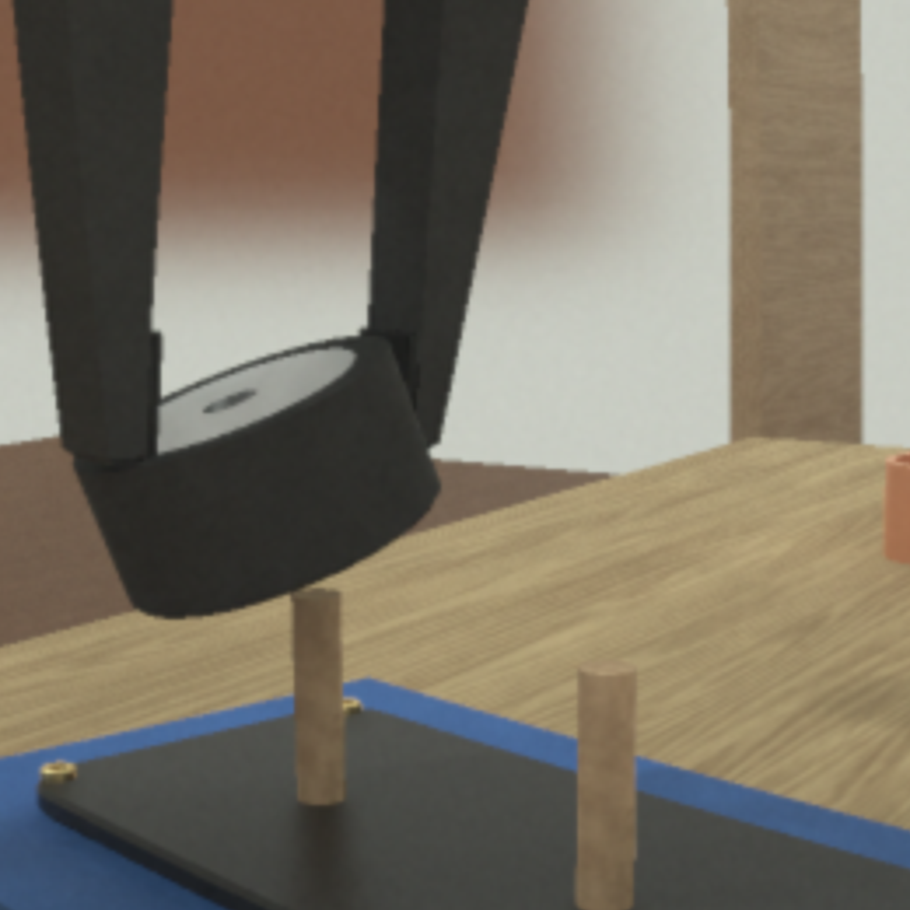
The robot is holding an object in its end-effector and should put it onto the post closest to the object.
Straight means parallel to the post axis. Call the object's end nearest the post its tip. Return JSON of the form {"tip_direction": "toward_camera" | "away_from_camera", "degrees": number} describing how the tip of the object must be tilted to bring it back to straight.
{"tip_direction": "toward_camera", "degrees": 6}

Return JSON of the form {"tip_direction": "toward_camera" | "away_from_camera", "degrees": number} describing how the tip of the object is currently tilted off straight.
{"tip_direction": "away_from_camera", "degrees": 6}

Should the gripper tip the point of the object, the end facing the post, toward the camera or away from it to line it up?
Toward the camera

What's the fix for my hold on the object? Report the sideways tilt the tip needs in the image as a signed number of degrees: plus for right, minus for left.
-19°

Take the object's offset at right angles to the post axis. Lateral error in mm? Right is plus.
-4 mm

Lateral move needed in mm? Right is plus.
4 mm

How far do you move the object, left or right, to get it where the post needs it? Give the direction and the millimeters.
4 mm right
